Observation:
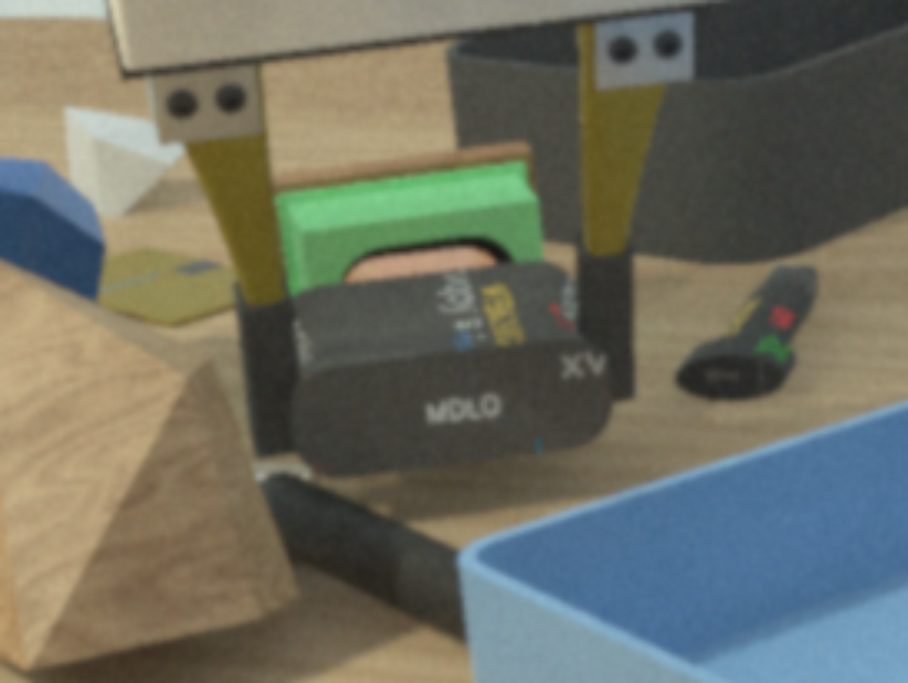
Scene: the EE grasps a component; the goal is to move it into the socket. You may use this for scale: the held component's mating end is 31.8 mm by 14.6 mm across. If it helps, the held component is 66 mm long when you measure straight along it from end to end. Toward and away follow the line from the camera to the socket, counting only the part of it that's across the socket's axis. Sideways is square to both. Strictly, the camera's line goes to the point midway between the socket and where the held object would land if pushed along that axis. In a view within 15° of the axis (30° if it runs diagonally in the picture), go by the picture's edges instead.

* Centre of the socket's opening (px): [430, 289]
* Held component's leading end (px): [421, 286]
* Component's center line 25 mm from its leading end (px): [433, 329]
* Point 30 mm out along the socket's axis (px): [453, 327]
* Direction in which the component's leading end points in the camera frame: [-0.26, -0.38, 0.89]
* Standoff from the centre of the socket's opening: 0.023 m
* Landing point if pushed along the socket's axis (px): [404, 257]
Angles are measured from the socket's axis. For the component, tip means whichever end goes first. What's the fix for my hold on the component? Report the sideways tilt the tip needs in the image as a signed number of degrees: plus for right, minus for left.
-6°
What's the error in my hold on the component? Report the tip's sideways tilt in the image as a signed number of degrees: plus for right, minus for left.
6°
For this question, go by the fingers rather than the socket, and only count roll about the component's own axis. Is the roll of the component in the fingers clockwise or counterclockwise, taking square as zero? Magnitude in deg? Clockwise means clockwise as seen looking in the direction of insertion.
0 deg
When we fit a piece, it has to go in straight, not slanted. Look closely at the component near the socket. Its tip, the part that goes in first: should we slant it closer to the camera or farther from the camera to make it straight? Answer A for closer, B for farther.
B
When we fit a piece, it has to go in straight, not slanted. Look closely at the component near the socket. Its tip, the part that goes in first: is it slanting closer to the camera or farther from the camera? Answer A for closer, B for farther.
A
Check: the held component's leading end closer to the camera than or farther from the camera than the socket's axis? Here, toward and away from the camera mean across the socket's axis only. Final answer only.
Closer
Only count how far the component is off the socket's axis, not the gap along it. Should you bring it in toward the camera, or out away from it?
Out away from it
